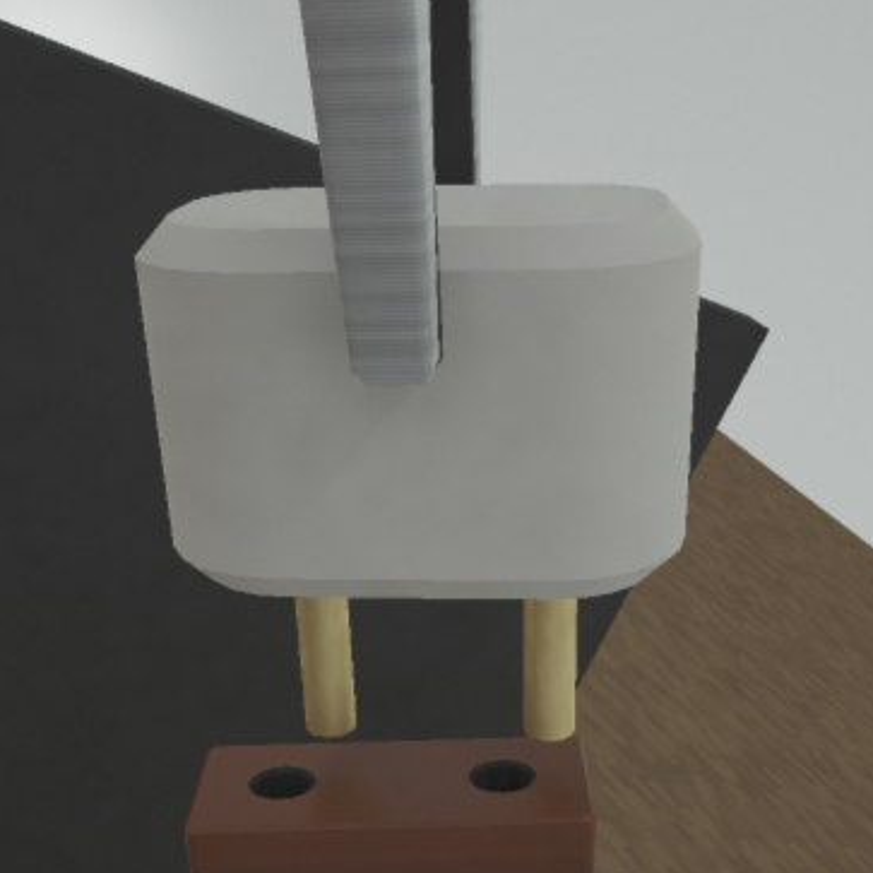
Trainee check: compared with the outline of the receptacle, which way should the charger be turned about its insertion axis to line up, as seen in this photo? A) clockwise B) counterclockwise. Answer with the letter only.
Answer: B
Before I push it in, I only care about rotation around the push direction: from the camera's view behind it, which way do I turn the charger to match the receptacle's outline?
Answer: Counterclockwise
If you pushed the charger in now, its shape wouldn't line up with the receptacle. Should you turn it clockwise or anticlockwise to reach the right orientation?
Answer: Turn it anticlockwise.
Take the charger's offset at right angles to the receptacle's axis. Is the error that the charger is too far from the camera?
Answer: Yes
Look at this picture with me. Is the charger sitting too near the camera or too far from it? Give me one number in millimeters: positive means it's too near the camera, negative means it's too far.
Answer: -2.8 mm
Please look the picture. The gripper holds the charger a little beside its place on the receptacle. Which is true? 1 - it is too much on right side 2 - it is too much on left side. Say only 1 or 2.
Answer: 1
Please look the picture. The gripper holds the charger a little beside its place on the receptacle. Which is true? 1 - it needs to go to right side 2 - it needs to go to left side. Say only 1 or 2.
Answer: 2
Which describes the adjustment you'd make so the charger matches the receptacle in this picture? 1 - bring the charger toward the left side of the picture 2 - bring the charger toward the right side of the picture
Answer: 1
